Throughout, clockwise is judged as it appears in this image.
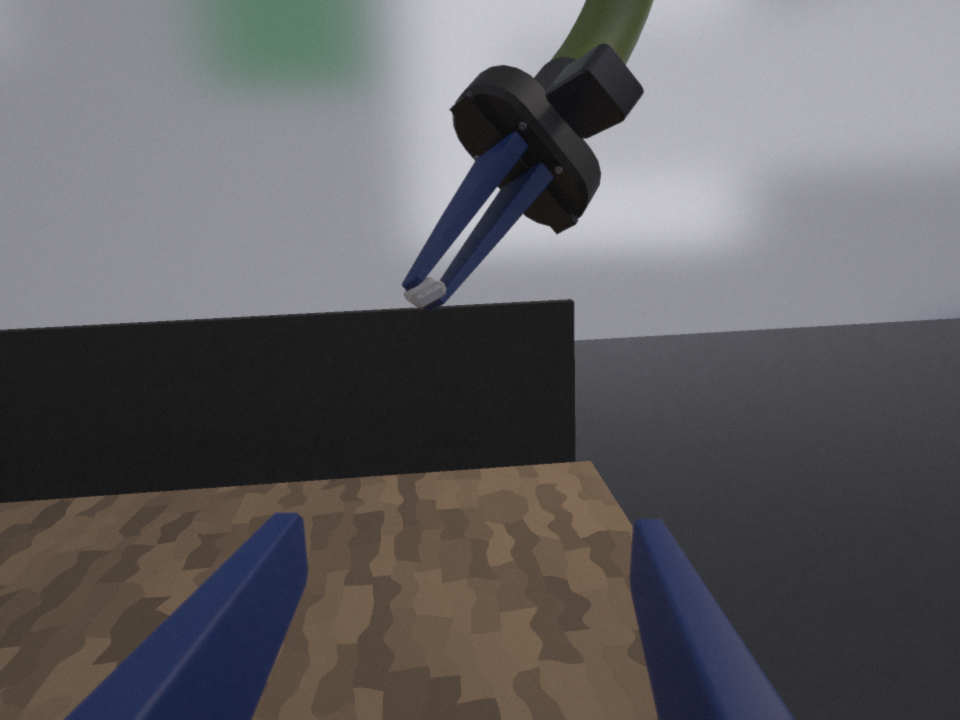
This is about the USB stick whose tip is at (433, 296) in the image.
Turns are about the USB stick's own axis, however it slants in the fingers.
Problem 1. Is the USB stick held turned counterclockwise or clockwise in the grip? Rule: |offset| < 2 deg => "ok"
Clockwise
